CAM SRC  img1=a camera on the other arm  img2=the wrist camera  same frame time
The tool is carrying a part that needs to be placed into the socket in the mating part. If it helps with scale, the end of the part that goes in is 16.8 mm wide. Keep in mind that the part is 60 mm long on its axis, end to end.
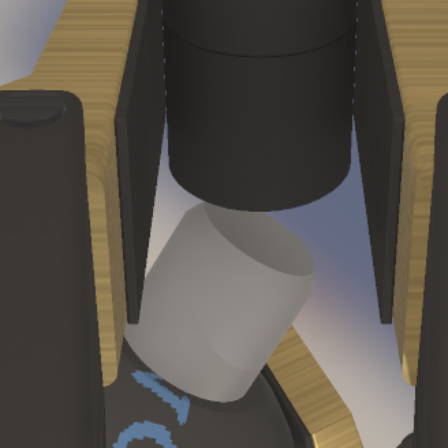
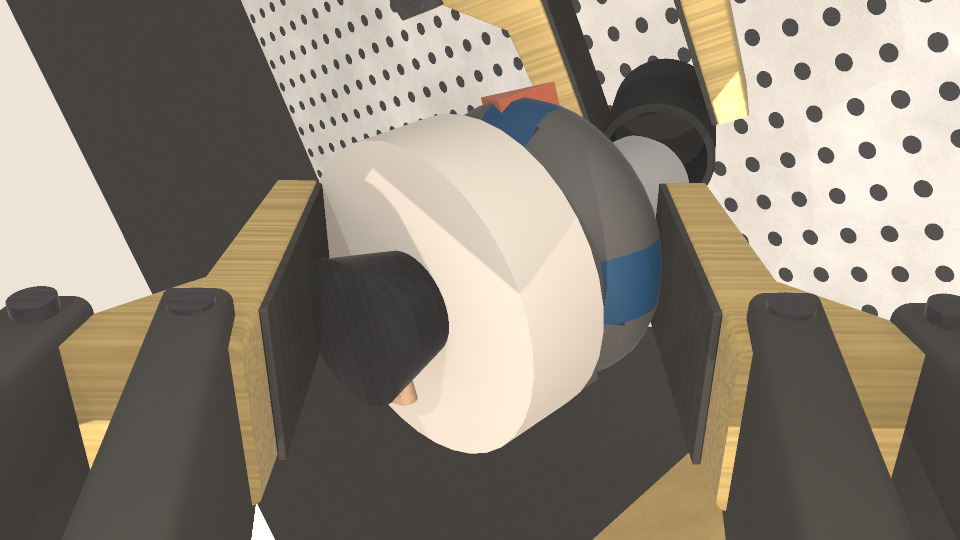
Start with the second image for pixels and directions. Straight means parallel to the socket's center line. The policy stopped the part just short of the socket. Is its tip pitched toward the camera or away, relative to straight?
Its tip is pitched toward the camera.

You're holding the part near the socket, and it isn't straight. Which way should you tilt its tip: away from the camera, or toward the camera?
away

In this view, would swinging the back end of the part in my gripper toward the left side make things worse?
Yes

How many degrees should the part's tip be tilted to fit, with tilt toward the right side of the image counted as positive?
-32°

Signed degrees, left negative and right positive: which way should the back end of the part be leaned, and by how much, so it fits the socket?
+32°
